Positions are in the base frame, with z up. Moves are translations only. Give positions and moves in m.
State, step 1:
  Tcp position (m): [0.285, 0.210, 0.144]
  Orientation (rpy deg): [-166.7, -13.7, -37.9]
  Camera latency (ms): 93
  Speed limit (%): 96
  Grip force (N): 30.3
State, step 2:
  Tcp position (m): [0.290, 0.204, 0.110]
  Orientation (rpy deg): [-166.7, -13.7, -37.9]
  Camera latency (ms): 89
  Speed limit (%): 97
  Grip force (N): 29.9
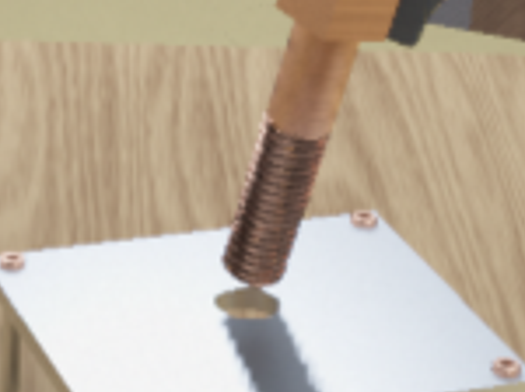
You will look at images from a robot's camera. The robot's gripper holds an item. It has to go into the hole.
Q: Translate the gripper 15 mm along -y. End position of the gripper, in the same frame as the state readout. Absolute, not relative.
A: [0.290, 0.189, 0.110]
